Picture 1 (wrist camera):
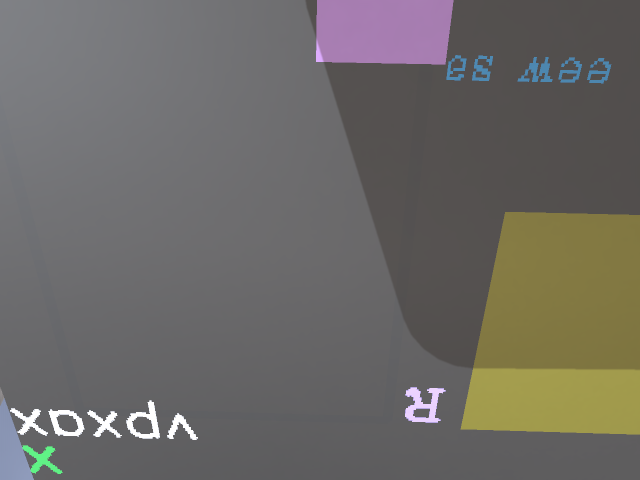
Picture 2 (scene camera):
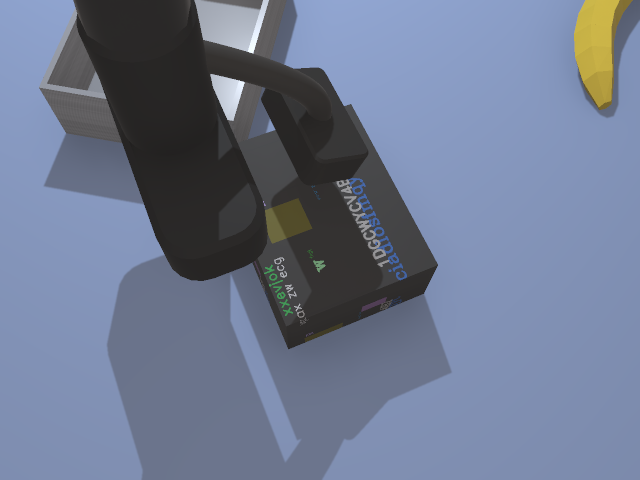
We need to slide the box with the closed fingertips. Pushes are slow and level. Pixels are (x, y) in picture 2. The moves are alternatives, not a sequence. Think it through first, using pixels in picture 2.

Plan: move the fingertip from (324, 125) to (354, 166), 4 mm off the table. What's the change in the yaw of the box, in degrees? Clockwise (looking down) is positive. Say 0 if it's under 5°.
Center of mass: (320, 223)
Looking along the push, its line passes 50 mm left of the center of mass.
Pushing on the left turns it clockwise.
Answer: 15

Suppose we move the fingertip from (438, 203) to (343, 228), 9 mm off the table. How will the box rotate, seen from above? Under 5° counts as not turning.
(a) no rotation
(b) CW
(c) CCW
Center of mass: (320, 223)
The line of the push goes through the center of mass.
That leaves almost no lever to turn it.
Answer: a

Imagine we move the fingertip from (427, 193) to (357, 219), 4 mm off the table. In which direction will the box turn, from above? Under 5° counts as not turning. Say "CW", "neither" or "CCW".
Center of mass: (320, 223)
Looking along the push, its line passes 2 mm right of the center of mass.
That leaves almost no lever to turn it.
Answer: neither
